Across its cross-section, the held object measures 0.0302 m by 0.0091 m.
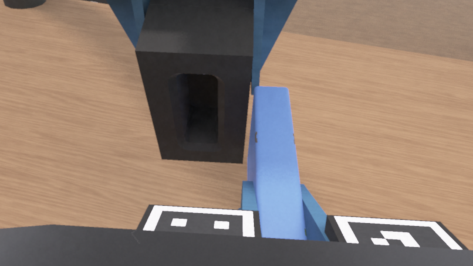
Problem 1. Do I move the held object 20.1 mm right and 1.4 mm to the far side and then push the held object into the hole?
Not yet. That move goes the wrong way. Swing the held object's tail end 8° to the far side, pivoting on its leading end. Shift the held object 20.1 mm left and 1.4 mm to the far side. Then guide it straight in.
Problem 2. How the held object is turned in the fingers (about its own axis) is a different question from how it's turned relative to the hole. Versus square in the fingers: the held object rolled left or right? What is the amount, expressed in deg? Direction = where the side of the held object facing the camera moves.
0°
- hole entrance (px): [198, 117]
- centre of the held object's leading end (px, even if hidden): [265, 126]
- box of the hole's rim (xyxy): [174, 78, 217, 148]
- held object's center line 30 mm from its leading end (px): [270, 214]
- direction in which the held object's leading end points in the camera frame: [0.05, -0.72, 0.69]
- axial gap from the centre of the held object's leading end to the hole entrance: 2.7 mm
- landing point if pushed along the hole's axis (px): [265, 118]
